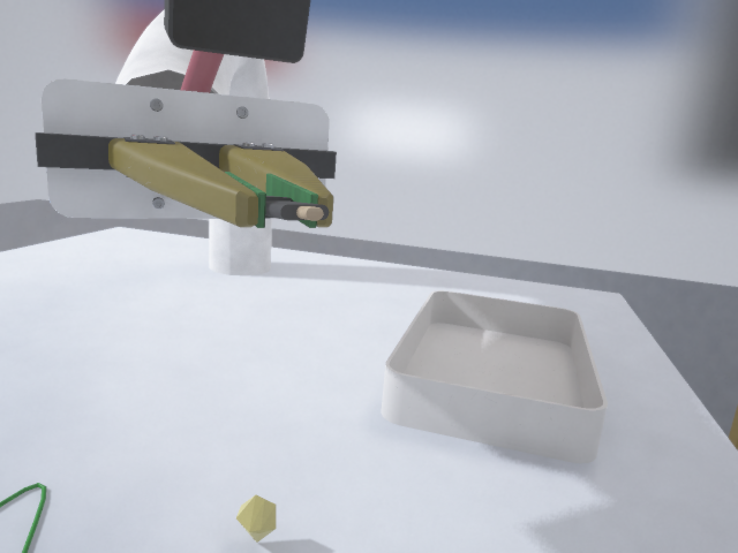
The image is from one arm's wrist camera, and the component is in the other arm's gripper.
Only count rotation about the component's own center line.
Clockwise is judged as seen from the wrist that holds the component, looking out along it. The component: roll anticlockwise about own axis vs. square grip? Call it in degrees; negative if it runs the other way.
-1
